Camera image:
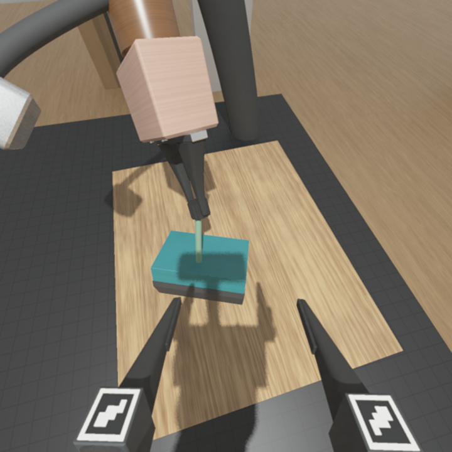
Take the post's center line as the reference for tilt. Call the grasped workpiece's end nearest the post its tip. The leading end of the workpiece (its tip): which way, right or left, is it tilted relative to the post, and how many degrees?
Right, 14°

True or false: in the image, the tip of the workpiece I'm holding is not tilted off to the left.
True

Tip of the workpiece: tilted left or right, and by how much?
Right by 14°

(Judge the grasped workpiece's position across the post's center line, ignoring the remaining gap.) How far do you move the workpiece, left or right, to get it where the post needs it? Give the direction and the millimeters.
3.3 mm left

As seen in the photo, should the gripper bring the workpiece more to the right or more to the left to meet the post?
It should bring it more to the left.

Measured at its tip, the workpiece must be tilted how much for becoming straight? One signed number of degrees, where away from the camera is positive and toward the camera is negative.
+12°
